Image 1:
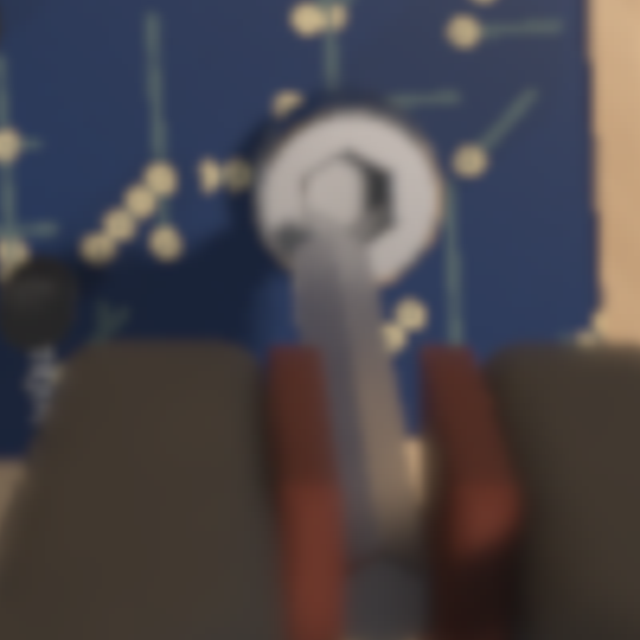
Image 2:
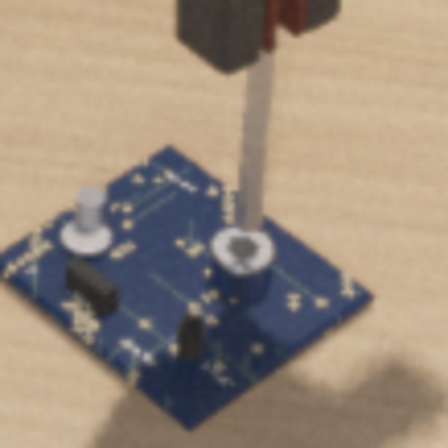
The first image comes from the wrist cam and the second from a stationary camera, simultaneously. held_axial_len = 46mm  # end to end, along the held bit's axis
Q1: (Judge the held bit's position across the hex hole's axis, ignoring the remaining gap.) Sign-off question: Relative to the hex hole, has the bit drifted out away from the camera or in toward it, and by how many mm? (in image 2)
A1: In toward the camera, 2.1 mm

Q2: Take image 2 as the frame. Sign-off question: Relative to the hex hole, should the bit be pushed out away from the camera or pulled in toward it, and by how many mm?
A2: Out away from the camera, 2.1 mm

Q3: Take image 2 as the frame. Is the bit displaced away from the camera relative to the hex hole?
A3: No
